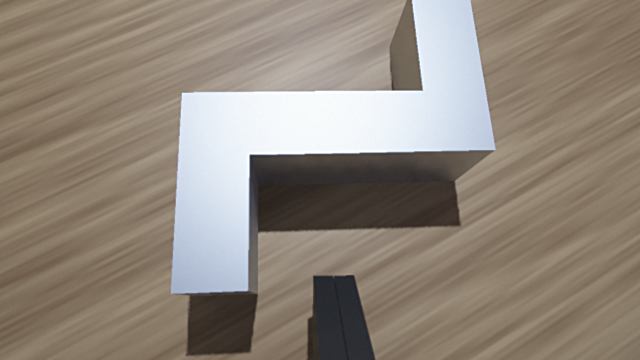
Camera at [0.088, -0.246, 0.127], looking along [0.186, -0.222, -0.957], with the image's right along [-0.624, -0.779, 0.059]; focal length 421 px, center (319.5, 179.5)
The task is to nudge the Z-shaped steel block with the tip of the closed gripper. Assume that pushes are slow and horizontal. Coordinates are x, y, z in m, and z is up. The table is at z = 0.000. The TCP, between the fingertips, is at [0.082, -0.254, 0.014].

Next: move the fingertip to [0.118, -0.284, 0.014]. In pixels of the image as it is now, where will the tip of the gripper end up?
[333, 135]

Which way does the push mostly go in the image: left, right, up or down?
up

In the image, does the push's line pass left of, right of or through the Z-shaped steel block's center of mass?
Through it

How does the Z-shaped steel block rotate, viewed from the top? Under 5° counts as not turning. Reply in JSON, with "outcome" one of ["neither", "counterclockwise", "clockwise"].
{"outcome": "neither"}

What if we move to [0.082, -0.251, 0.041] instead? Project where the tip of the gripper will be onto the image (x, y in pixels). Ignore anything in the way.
[333, 310]

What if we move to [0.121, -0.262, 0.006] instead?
[266, 178]
